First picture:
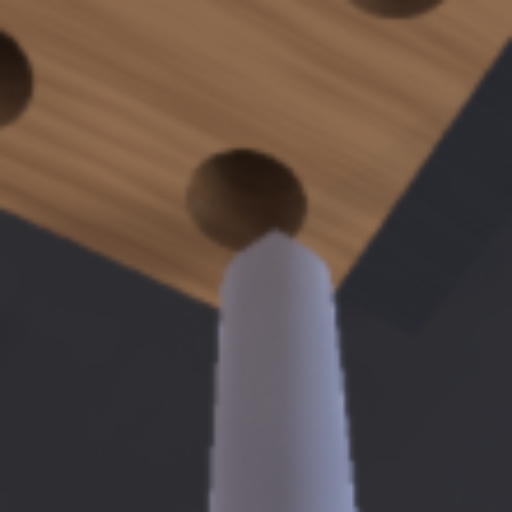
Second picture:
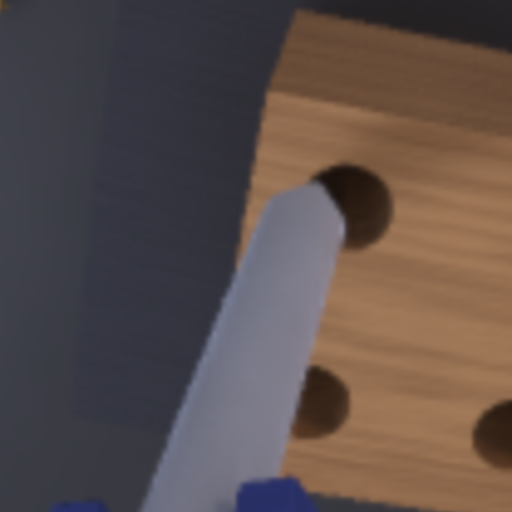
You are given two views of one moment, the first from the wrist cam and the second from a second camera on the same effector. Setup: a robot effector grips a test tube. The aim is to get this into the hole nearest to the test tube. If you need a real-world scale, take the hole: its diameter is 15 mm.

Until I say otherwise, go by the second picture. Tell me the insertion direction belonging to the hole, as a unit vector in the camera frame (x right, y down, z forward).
[-0.08, -0.28, 0.96]
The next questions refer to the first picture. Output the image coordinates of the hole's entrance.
(246, 202)
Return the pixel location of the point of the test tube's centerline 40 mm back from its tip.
(280, 445)
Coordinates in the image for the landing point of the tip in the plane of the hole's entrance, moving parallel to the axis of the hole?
(277, 236)
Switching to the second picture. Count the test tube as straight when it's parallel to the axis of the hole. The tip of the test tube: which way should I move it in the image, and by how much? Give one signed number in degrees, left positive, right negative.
5.8°
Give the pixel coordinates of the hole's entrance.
(346, 208)
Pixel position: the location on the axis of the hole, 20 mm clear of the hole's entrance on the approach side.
(343, 257)
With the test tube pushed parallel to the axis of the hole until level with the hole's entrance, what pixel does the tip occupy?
(314, 187)
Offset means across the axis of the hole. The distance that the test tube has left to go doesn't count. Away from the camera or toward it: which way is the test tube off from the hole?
toward
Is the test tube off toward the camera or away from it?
toward
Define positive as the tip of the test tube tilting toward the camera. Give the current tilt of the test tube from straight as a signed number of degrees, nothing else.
8.7
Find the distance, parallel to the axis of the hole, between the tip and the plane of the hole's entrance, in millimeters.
1 mm
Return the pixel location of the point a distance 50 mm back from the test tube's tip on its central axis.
(248, 382)
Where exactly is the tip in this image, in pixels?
(314, 190)
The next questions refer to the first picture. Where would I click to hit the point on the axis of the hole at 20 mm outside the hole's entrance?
(216, 300)
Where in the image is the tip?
(275, 242)
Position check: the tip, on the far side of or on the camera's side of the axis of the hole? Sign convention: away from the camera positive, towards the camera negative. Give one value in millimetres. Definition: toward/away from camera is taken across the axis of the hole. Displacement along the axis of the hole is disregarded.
4
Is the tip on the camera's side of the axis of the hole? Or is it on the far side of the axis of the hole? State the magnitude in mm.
Far side, 4 mm
